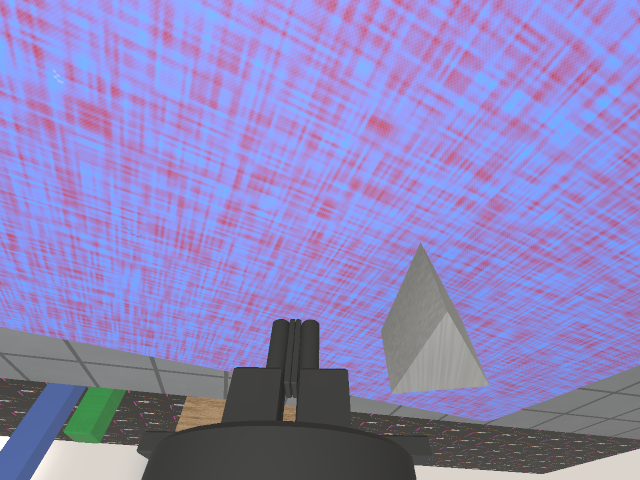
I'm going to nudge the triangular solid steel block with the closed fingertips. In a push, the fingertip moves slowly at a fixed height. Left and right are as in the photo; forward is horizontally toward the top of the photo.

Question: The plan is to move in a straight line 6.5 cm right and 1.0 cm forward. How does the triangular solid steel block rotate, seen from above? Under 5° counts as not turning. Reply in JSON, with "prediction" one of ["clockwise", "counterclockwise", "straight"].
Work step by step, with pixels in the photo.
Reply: The push goes from (296, 327) to (442, 316).
In the photo, it goes mostly right.
The center of mass is at (430, 333).
The push's line passes above the center of mass.
Pushing right, above the center of mass, turns it clockwise.
Answer: {"prediction": "clockwise"}

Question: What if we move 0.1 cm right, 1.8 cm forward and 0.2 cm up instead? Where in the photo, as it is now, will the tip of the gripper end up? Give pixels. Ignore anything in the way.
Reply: (294, 308)

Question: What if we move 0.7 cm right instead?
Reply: (312, 327)
